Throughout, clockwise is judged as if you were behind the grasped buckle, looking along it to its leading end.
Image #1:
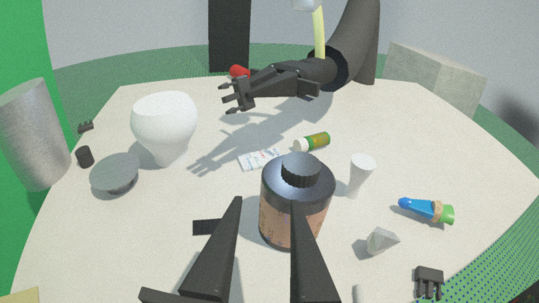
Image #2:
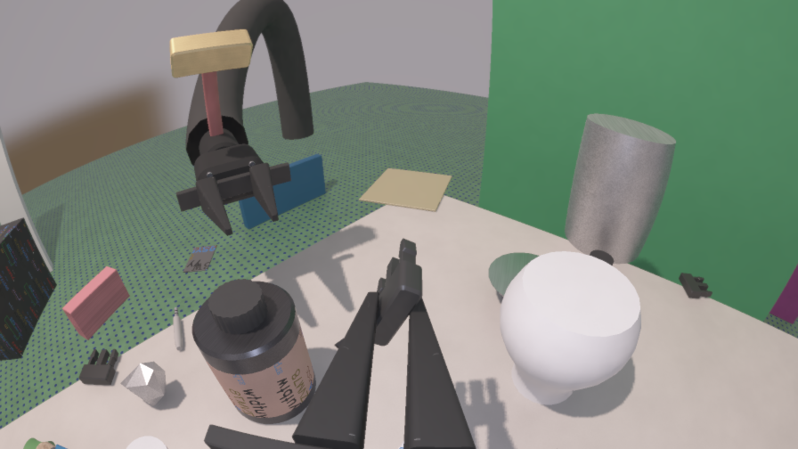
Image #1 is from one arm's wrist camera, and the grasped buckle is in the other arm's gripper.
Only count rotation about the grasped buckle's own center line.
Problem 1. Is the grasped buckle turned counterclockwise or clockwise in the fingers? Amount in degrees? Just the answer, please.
Clockwise, 21°
